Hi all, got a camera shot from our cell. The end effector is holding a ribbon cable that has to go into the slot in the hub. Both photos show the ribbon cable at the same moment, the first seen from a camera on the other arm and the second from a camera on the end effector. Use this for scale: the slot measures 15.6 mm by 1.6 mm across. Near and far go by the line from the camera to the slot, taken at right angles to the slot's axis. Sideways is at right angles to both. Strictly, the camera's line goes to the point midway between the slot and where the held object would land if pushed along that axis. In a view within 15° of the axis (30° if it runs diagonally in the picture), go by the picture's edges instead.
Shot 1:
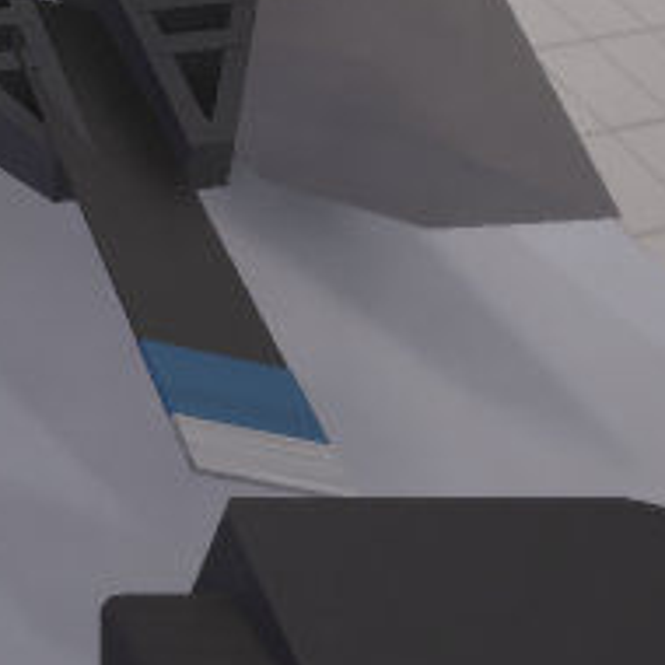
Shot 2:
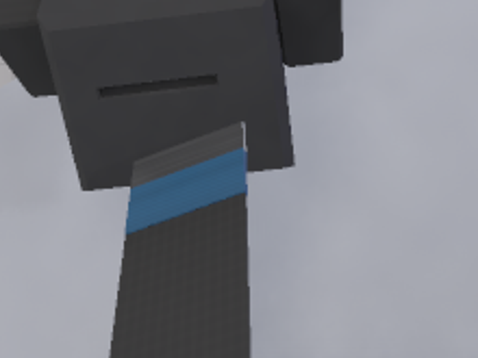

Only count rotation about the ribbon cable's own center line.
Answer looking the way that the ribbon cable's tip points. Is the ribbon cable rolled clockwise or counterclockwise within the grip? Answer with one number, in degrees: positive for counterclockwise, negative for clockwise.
26

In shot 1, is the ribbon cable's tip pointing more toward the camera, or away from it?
toward

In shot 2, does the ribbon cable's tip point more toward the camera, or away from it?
away

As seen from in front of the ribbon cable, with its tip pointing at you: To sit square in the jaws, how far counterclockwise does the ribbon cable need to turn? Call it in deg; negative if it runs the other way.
26

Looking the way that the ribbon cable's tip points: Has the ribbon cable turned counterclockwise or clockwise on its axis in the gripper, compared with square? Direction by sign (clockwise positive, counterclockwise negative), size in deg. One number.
-26

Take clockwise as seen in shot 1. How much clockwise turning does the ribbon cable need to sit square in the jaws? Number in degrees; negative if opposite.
-26
